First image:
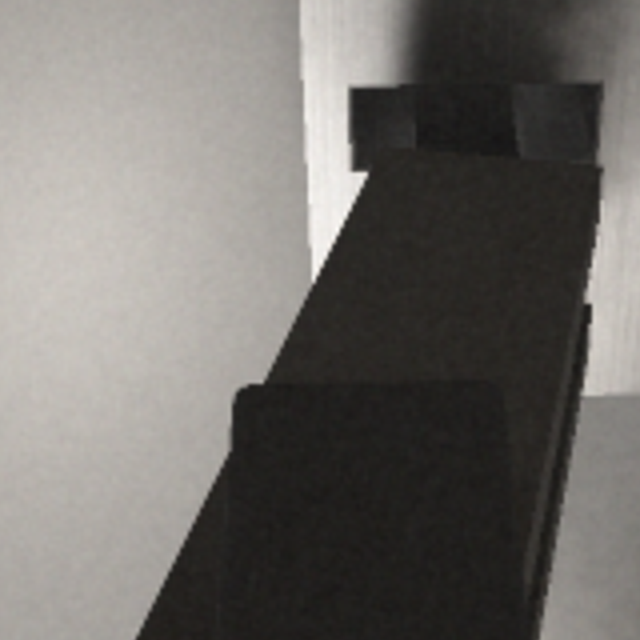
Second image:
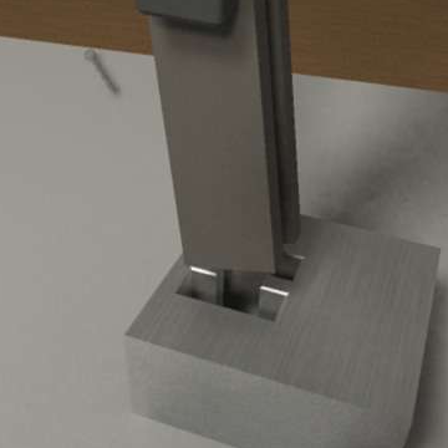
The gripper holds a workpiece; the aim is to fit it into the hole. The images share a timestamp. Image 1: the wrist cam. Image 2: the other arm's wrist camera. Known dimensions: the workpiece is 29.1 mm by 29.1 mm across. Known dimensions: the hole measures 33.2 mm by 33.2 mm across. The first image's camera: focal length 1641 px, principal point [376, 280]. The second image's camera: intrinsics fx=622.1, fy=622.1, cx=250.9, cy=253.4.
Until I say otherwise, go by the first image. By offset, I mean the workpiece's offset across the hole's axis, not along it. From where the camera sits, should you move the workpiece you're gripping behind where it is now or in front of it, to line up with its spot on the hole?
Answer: In front
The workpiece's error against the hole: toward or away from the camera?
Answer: Away
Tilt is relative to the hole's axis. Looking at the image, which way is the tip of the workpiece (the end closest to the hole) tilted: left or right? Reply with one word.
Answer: right
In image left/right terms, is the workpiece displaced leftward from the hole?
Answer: No
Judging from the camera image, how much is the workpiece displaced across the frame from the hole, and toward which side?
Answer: 1 mm toward the right
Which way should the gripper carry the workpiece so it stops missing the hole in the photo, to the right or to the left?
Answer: It should carry it to the left.
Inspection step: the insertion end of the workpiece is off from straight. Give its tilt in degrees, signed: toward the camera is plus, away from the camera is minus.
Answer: -12°
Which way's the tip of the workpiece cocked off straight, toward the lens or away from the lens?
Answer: Away
